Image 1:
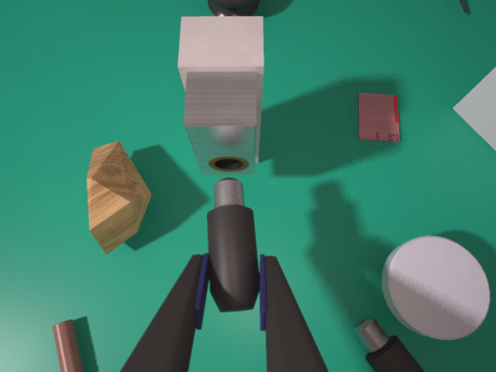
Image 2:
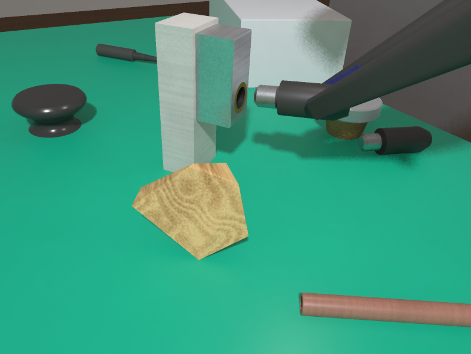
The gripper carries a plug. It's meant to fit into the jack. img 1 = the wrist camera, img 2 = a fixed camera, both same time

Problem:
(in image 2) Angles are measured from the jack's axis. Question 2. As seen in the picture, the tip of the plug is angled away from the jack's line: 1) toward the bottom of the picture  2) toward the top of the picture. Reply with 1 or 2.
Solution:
1
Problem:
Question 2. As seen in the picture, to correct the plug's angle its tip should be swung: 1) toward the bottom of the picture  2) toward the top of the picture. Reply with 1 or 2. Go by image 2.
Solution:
2
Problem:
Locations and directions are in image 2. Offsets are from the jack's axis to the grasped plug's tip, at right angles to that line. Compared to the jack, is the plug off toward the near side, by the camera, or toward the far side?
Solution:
Toward the near side, 1 mm.
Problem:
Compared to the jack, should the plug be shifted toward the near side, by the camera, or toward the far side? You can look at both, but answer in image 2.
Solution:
Toward the far side, 1 mm.
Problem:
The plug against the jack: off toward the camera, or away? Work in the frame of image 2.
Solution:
toward the camera
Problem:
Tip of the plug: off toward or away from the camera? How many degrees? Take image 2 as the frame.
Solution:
Toward, 3°
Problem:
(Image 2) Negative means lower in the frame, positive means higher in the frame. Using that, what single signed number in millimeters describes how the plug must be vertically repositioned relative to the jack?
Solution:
-3 mm
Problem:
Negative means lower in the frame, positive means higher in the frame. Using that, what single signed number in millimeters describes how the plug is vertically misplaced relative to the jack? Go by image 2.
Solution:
+3 mm
